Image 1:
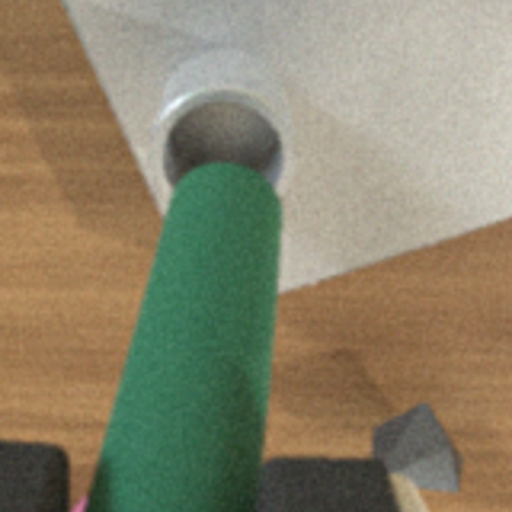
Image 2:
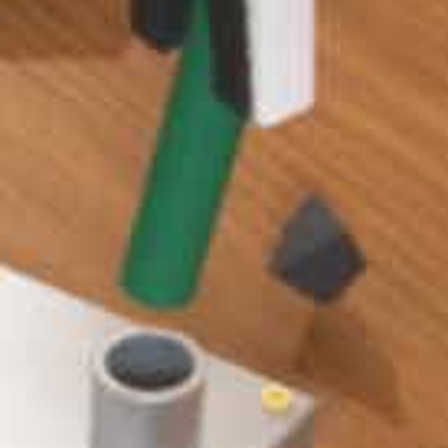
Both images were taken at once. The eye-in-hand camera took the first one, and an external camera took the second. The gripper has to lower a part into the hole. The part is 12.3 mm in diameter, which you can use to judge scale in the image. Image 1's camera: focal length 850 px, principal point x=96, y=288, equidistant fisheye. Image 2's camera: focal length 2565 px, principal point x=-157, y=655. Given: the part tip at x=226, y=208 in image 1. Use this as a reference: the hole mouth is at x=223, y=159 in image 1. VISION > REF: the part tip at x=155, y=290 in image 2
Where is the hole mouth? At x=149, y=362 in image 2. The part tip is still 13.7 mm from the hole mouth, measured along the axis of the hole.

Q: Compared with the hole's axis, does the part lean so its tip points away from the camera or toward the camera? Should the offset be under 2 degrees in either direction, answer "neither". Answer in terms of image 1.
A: Toward
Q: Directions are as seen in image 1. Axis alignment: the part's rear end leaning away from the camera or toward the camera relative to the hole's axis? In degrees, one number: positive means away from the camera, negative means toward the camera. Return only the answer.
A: 10
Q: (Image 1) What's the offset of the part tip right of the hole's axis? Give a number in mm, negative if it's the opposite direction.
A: 1
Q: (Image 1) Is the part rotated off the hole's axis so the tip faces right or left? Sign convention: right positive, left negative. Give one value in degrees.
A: 4
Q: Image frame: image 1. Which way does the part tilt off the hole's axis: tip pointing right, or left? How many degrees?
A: Right, 4 degrees
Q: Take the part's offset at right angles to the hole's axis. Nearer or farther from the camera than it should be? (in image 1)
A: farther
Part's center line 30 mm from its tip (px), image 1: x=190, y=411
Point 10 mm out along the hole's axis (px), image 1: x=221, y=189
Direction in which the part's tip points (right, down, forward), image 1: [0.21, -0.61, 0.76]
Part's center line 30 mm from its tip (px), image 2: x=202, y=125
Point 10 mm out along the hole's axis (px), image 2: x=153, y=312
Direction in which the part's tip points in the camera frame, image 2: [-0.15, 0.71, 0.69]
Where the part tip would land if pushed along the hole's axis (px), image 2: x=151, y=359
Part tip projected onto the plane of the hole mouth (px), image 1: x=227, y=165
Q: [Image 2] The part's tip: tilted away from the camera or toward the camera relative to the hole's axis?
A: Toward
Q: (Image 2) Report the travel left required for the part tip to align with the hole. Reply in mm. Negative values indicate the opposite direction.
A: 0
